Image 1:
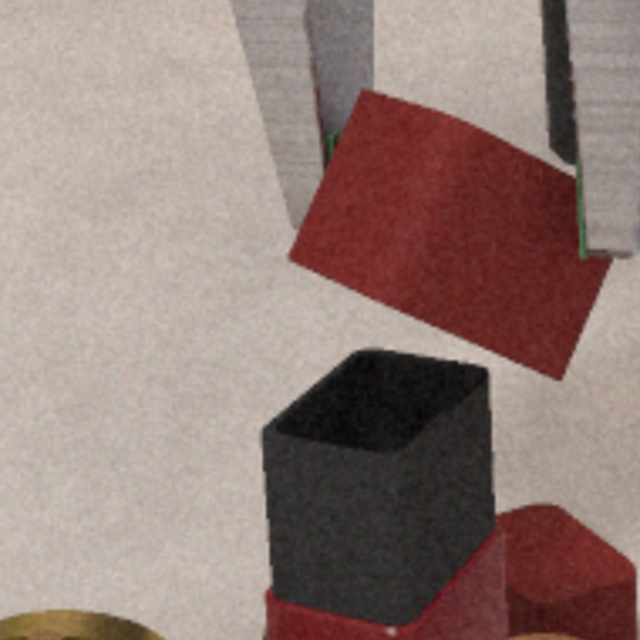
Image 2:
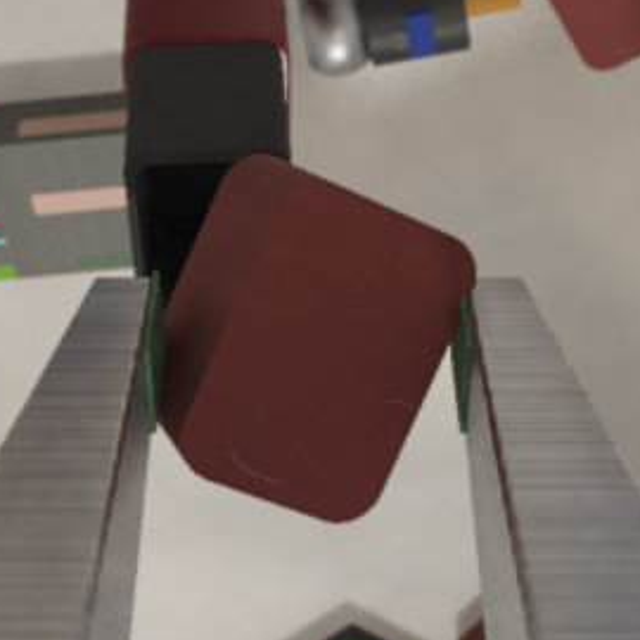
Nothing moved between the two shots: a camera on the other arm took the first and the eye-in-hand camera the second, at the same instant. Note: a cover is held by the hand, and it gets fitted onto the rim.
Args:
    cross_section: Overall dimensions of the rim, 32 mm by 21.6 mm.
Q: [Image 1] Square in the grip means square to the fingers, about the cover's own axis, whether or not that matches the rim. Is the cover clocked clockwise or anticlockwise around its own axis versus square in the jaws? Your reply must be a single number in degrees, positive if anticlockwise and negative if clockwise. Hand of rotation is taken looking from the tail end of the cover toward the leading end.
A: -25
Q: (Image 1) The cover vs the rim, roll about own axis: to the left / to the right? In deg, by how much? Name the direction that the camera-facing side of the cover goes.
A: 31° left
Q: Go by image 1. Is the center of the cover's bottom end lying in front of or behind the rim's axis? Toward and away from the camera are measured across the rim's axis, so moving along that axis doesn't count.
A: in front
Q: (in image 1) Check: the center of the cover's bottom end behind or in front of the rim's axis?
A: in front
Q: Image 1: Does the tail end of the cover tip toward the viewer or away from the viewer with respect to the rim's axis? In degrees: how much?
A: 22° away
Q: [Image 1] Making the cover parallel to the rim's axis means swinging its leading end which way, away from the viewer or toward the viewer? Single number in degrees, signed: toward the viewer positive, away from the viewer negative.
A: -22
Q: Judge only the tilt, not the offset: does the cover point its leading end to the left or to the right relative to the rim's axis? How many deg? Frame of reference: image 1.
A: 27° left
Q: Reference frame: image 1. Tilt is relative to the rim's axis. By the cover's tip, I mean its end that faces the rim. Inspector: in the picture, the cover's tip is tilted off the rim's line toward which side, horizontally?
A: Left
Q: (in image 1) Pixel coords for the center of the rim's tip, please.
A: (378,401)
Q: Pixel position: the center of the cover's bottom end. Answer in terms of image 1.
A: (423,320)
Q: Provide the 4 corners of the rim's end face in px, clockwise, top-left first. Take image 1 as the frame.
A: (251,436), (360,345), (496,367), (397,464)
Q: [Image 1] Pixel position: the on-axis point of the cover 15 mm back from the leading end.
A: (468,218)
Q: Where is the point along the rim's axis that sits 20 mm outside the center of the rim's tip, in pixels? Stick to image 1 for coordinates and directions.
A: (370,264)
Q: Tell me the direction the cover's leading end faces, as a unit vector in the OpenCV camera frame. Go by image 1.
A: [-0.41, 0.91, -0.10]
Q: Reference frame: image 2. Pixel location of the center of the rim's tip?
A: (211,243)
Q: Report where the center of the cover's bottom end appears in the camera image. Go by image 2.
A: (270,308)
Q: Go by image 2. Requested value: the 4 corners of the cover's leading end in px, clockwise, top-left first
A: (239,140), (412,217), (300,466), (124,402)
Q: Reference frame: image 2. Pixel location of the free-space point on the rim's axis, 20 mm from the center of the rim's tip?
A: (213,350)
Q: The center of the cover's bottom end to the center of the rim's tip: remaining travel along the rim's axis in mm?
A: 13 mm
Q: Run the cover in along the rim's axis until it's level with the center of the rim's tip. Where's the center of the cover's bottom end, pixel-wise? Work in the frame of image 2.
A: (267,241)
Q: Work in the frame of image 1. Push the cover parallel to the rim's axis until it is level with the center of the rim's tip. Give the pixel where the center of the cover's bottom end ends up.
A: (427,409)
